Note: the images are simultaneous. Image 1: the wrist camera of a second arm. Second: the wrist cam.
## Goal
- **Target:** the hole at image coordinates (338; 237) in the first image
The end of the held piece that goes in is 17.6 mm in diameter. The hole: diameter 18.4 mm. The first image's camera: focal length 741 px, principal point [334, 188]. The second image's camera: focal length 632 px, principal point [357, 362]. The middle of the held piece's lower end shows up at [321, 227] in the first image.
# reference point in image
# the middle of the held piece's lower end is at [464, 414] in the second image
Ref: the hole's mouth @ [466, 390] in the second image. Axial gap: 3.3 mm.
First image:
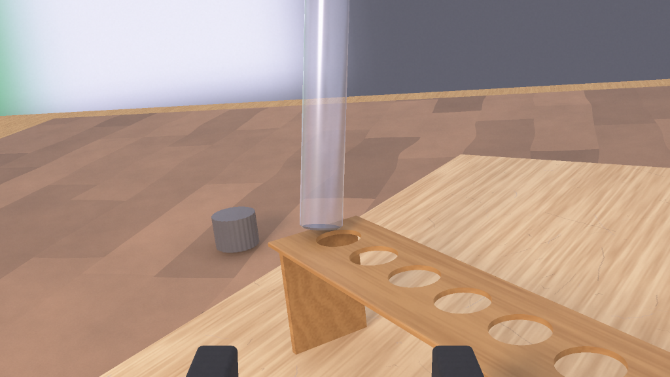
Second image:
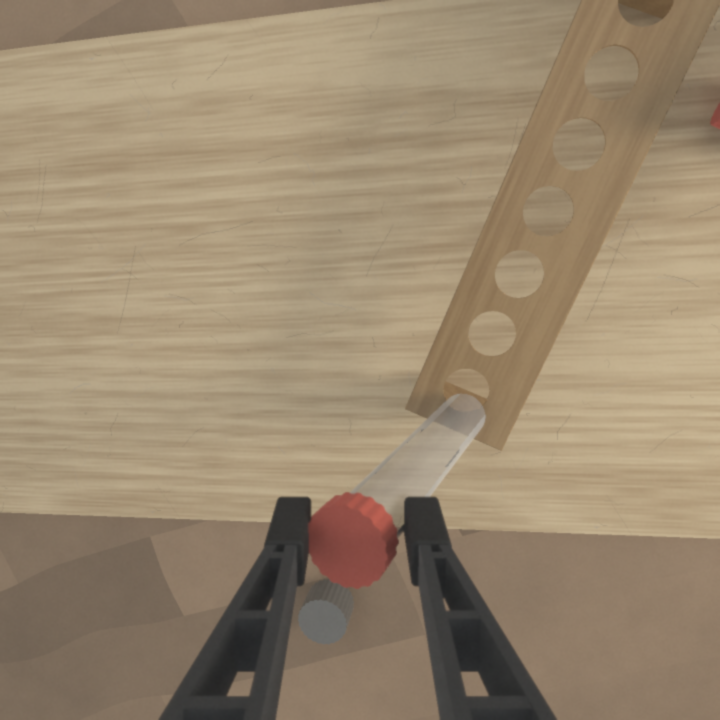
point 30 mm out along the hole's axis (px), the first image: [330, 166]
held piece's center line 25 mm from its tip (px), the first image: [322, 165]
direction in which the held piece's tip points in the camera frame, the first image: [-0.03, 0.99, 0.12]
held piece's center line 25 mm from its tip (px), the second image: [447, 433]
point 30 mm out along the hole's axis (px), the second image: [464, 412]
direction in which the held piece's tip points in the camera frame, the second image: [0.40, -0.21, 0.89]
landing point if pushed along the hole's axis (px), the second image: [464, 411]
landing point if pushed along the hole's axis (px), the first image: [322, 234]

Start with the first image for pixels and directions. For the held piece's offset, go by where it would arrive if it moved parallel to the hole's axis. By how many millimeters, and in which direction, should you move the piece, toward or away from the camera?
6.1 mm toward the camera

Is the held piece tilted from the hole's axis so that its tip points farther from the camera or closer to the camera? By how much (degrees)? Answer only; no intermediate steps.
10° closer

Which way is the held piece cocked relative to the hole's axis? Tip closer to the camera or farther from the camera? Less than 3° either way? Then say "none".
closer

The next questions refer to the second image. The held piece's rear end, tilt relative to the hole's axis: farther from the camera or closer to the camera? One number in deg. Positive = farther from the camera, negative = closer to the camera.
1

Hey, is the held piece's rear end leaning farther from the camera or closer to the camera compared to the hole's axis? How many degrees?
1° farther
